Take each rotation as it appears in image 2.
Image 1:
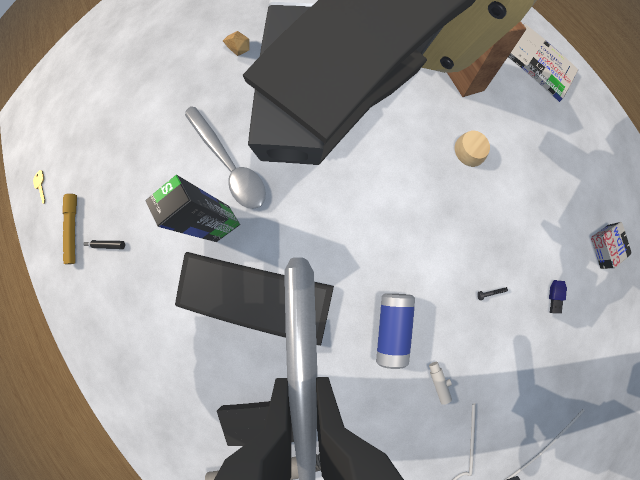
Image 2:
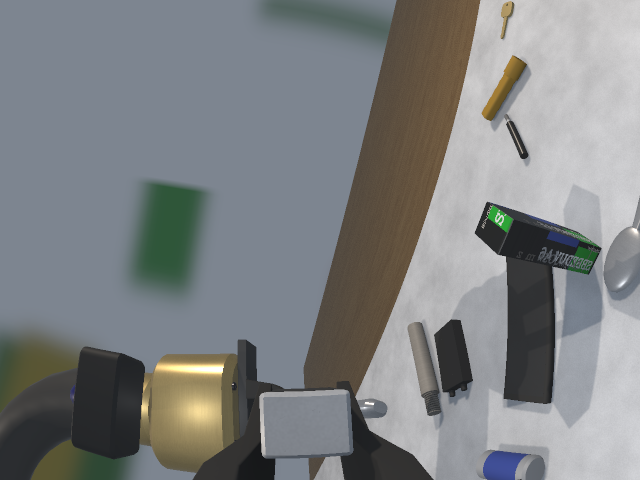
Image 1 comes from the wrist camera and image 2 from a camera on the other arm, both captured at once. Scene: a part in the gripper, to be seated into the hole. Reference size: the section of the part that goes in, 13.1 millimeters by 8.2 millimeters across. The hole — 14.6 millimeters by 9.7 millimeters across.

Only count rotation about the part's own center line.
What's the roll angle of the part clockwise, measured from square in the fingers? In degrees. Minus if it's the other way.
22.3
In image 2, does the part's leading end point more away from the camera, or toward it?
Toward
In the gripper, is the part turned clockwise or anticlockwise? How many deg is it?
Clockwise, 22.3°
